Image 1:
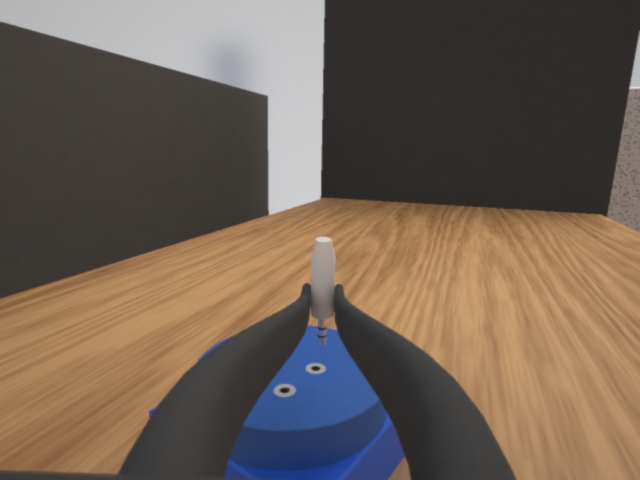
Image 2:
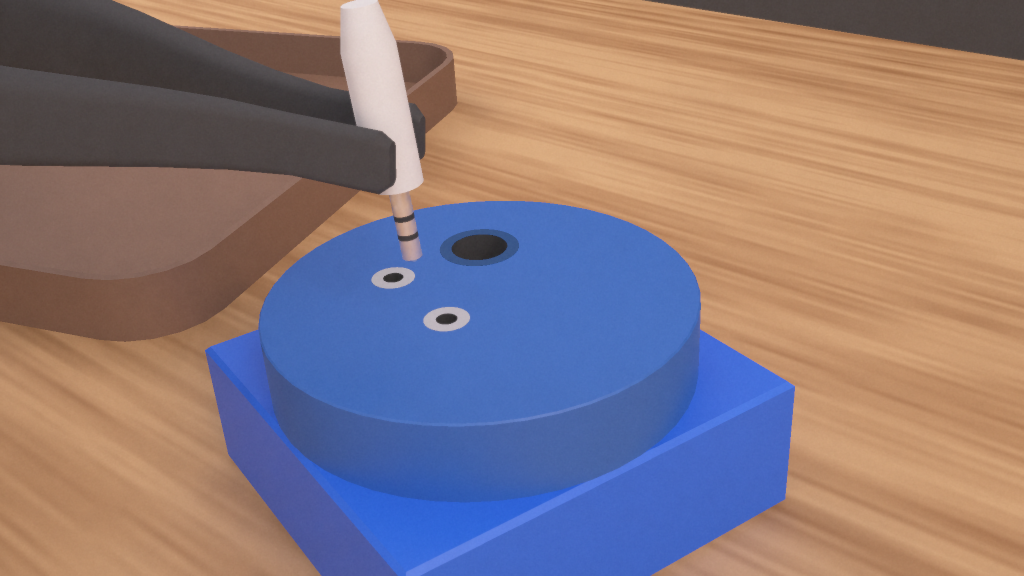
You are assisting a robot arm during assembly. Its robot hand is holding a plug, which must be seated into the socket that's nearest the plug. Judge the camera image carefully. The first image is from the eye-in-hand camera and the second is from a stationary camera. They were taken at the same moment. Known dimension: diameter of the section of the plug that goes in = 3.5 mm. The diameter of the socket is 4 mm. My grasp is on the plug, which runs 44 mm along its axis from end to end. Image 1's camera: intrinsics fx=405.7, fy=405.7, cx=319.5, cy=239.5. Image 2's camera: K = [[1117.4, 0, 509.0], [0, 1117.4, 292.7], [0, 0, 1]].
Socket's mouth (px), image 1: [315, 368]
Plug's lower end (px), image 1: [321, 345]
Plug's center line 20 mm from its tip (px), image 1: [322, 299]
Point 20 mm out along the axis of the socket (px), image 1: [316, 323]
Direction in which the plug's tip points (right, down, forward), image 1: [-0.01, 0.95, 0.32]
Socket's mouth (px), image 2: [446, 319]
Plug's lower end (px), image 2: [413, 258]
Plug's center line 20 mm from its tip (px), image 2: [390, 150]
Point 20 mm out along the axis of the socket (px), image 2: [437, 218]
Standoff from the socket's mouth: 13 mm
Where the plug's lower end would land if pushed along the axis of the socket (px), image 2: [419, 322]
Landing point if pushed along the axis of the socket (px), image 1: [321, 374]
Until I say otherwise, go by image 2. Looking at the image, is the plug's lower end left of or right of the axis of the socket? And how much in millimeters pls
5 mm left
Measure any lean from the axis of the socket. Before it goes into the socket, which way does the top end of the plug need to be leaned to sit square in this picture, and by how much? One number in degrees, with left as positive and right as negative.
-5°
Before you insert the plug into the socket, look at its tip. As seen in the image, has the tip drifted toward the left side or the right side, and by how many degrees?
The right side, 5 degrees
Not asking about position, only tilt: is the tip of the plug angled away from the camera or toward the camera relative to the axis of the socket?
Toward
